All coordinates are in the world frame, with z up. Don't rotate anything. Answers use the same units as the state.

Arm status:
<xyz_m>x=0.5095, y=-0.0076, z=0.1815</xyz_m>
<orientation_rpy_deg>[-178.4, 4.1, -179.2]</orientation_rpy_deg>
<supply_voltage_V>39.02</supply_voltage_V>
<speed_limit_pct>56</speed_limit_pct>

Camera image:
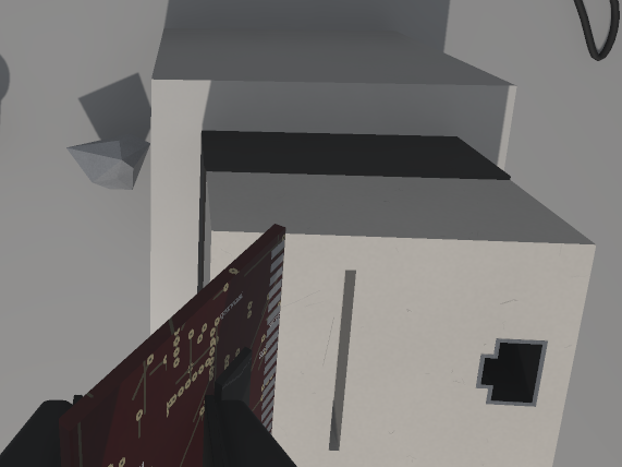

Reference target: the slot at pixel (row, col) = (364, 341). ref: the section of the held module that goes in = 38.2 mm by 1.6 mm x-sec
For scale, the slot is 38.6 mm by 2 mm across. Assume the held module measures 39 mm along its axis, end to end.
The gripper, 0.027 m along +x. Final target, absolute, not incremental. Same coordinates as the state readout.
x=0.5365, y=-0.0076, z=0.1815
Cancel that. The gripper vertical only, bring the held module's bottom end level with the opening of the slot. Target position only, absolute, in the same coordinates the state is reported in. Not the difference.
x=0.5095, y=-0.0076, z=0.1593
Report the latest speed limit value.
56%
